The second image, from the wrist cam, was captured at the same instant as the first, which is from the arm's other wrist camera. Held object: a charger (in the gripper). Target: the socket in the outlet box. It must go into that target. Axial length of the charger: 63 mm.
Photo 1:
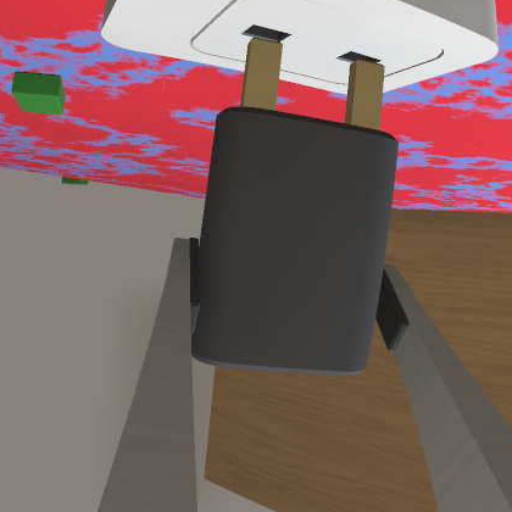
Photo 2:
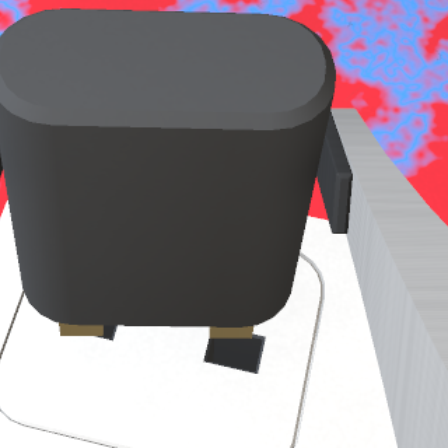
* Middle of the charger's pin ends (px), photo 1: (317, 52)
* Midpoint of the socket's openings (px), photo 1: (314, 46)
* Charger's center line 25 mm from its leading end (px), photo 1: (304, 173)
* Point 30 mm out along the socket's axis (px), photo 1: (306, 194)
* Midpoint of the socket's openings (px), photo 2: (163, 332)
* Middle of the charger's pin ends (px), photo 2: (156, 326)
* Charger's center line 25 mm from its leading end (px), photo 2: (158, 240)
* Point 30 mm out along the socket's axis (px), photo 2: (156, 238)
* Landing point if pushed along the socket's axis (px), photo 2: (156, 328)
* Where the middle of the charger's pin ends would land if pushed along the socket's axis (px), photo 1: (317, 48)
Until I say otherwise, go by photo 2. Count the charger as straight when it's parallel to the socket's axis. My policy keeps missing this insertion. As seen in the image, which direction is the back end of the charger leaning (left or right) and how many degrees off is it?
Right, 3 degrees
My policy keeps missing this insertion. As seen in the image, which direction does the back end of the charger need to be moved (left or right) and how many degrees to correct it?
Left, 3 degrees
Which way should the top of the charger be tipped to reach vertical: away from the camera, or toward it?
toward
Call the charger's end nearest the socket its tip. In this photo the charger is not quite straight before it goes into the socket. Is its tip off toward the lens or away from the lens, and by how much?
Toward the lens, 2°
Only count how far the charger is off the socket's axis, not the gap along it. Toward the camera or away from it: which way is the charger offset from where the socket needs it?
Away
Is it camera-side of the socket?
No.
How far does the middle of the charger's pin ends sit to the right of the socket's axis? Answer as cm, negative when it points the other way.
-0.09
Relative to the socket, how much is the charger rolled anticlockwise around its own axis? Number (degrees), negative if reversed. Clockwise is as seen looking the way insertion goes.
14
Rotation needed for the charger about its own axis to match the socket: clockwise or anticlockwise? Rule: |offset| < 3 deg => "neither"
Clockwise
